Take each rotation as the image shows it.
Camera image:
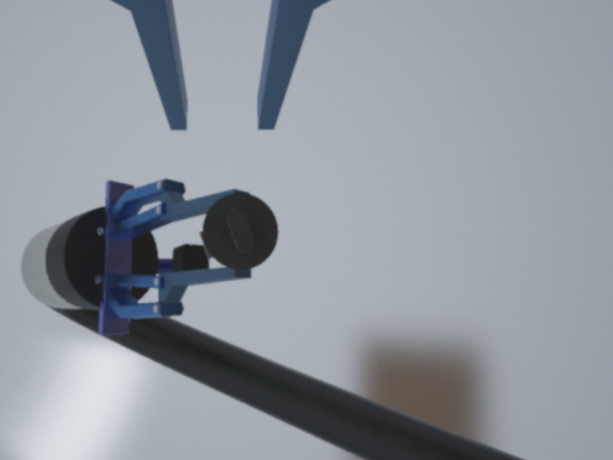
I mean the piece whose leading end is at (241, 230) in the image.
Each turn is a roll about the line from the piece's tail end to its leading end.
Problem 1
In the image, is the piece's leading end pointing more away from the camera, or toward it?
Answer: Toward
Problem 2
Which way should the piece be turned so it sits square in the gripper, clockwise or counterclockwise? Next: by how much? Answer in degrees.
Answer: Clockwise, 20°
